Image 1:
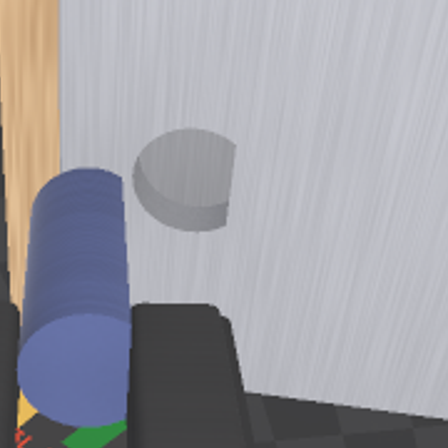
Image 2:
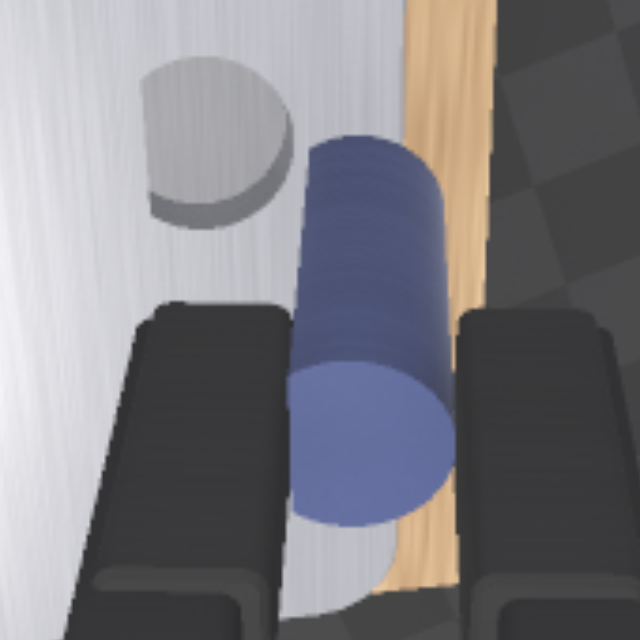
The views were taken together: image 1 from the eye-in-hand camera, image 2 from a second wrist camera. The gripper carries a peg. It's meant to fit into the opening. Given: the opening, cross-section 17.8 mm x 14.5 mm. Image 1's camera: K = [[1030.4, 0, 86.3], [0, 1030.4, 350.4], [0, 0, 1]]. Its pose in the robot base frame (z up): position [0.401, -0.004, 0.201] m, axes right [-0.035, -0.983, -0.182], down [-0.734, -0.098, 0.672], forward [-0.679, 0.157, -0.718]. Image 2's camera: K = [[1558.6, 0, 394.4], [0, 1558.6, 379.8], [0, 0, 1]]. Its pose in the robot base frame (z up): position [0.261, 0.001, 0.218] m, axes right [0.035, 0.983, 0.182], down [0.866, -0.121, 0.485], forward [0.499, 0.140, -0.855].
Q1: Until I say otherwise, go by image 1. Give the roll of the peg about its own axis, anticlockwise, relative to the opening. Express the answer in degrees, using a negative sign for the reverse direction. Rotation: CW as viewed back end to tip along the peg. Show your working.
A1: Across its tip, its midline runs from (42, 218) to (132, 220)
Matched to the opening, that would run from (42, 218) to (132, 220)
So it's rolled about 0°
Answer: 0

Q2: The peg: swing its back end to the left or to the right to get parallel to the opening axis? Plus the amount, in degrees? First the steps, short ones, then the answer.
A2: Tip at (87, 219)
30 mm back along its center line: (87, 350)
If it were straight, that would be at (40, 370)
The difference has a component of 41.6 px to the right
At about 8.76 px/mm, that's 41.6 / 8.76 = 4.7 mm
Its back end leans asin(4.7 / 30) = 9° that way, so its tip points to the left
Answer: left, 9°

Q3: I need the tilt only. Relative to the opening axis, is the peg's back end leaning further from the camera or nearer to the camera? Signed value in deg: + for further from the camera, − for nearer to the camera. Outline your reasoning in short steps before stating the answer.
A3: Tip at (87, 219)
30 mm back along its center line: (87, 350)
If it were straight, that would be at (40, 370)
The difference has a component of 27.3 px nearer to the camera
At about 6.21 px/mm, that's 27.3 / 6.21 = 4.4 mm
Its back end leans asin(4.4 / 30) = 8° that way, so its tip points further from the camera
Answer: -8
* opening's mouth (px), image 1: (192, 182)
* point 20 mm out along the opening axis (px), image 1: (176, 266)
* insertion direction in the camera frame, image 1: [0.18, -0.67, 0.72]
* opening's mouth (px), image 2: (203, 145)
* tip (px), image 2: (359, 211)
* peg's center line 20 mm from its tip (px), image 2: (354, 336)
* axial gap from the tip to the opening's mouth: 14.4 mm
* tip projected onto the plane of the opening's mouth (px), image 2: (335, 154)
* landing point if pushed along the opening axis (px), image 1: (105, 162)

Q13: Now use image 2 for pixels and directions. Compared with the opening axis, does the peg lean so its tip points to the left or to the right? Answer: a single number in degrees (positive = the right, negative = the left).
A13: 12

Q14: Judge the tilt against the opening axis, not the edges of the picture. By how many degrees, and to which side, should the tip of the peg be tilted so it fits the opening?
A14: 12° to the left
